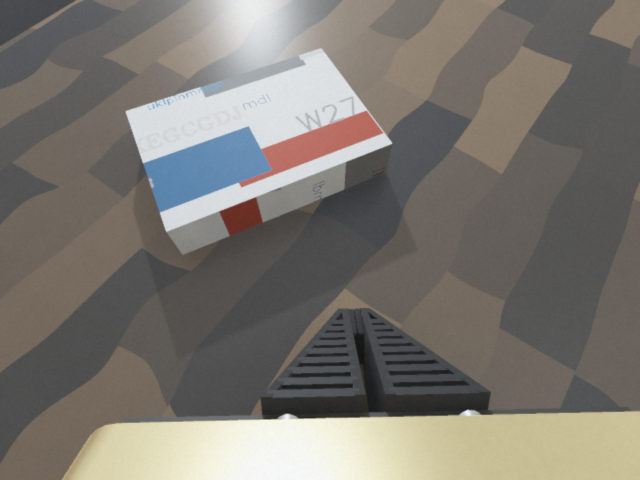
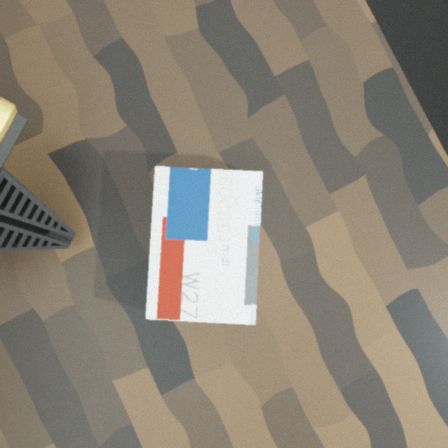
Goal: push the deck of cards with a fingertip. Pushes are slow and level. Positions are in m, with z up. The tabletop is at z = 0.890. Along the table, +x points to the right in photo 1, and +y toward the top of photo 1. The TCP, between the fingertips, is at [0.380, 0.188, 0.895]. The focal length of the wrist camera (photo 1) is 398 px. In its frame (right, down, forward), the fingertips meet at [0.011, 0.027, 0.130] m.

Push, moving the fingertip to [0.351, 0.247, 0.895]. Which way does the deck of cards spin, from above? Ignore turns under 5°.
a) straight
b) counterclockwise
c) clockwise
a

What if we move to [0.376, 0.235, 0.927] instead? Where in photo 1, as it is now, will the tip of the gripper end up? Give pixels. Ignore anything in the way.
[342, 145]
